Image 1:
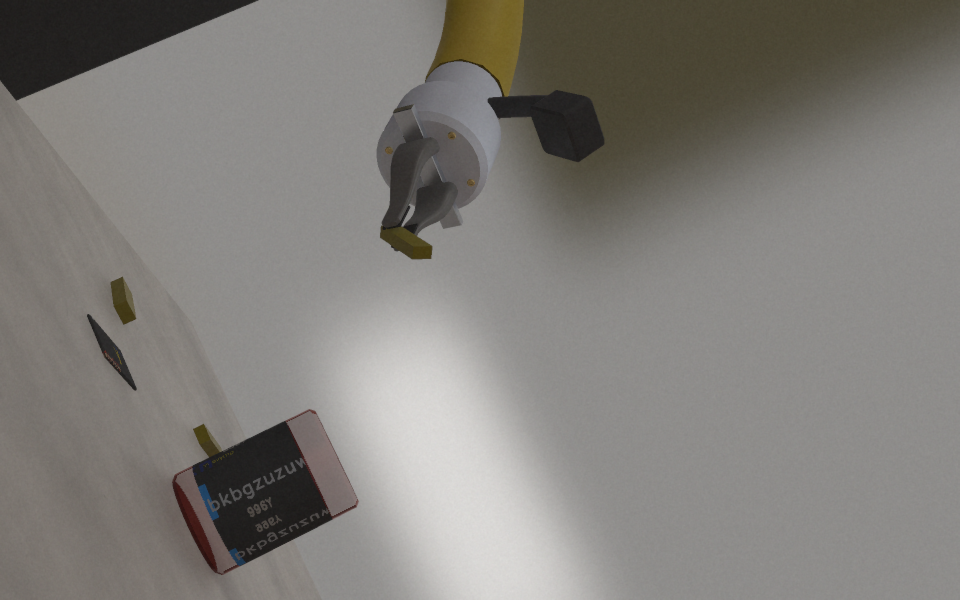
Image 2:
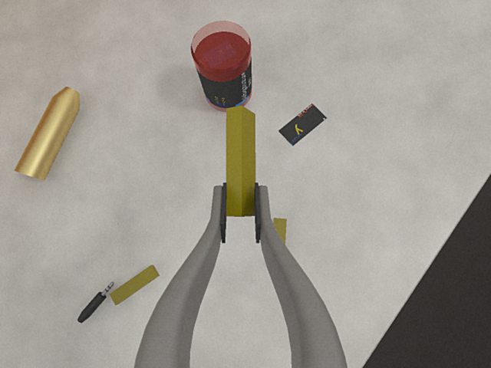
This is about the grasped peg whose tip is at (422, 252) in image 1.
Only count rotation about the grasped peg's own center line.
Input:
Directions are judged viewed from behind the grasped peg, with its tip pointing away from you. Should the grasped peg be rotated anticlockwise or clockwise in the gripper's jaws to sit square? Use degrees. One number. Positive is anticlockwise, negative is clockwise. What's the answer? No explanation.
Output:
-30

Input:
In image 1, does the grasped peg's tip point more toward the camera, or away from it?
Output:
toward
